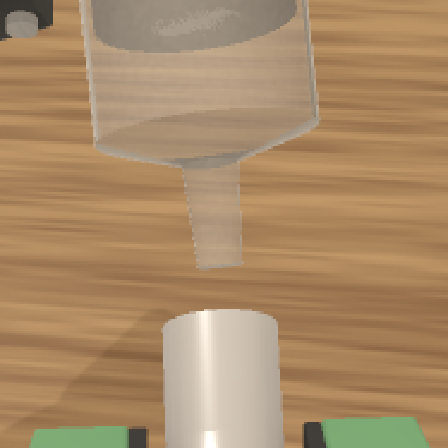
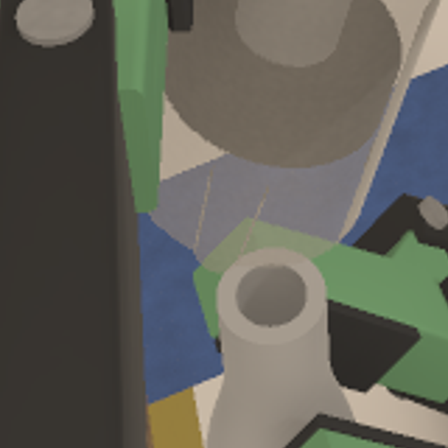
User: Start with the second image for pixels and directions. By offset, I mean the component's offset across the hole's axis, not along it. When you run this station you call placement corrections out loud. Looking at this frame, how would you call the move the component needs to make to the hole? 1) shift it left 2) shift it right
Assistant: 2
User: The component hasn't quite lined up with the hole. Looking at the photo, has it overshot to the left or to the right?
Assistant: It has overshot to the left.
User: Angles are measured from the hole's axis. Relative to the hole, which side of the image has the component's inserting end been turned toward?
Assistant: Left
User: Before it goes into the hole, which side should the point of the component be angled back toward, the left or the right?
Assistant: It should be angled back toward the right.
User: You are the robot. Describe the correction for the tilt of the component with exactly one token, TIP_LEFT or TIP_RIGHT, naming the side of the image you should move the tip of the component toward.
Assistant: TIP_RIGHT
